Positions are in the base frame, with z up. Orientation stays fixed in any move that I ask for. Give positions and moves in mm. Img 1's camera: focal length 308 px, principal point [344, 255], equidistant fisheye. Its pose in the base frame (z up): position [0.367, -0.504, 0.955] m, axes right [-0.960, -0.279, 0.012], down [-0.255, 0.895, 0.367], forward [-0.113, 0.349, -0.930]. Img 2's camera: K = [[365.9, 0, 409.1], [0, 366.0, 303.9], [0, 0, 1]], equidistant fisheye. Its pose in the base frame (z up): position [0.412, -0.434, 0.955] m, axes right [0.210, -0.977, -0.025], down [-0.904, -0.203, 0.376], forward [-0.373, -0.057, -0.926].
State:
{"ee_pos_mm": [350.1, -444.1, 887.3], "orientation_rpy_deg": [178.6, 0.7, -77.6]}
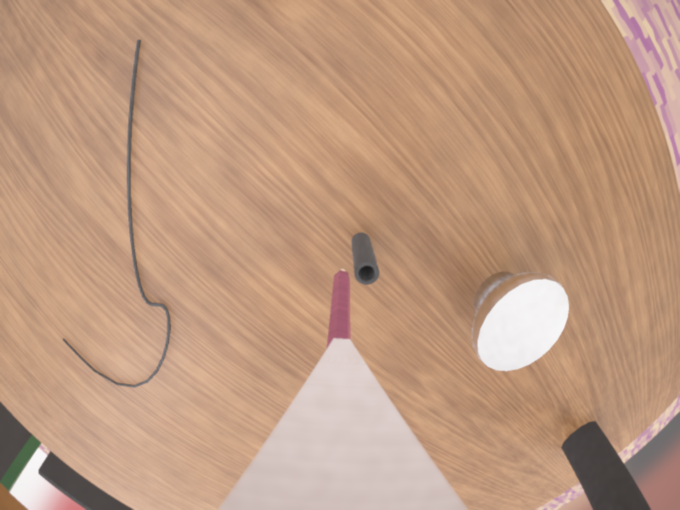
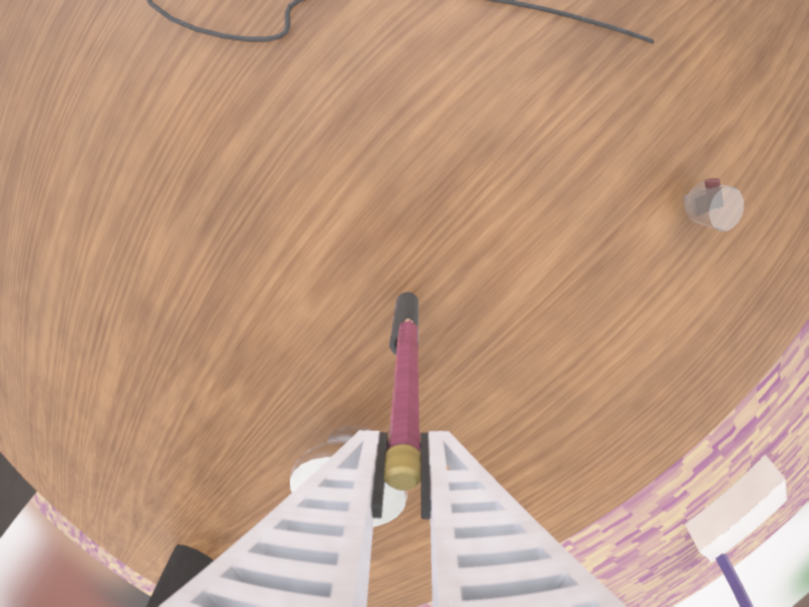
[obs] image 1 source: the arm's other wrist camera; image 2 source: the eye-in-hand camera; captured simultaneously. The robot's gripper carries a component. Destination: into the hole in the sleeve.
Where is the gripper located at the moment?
[350.1, -444.1, 887.3]
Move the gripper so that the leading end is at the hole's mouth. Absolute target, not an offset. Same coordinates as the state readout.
[337.2, -444.9, 887.1]
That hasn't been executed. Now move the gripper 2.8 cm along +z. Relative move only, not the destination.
[0.0, 0.0, 28.0]
